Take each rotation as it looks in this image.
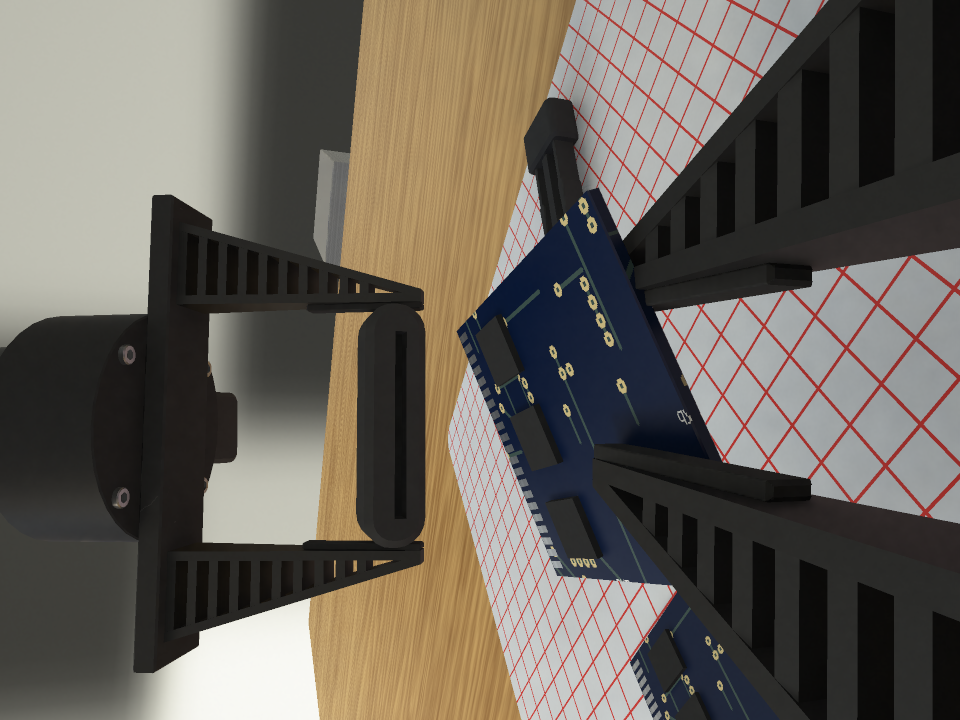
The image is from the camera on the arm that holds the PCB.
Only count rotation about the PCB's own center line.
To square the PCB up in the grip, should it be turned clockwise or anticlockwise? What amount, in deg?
Clockwise, 20.2°
